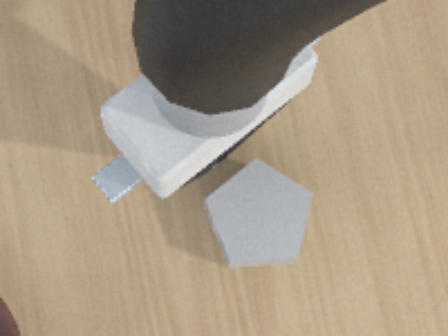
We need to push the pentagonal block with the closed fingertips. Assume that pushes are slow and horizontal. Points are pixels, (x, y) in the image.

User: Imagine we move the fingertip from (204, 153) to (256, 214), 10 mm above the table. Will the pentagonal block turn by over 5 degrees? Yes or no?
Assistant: No
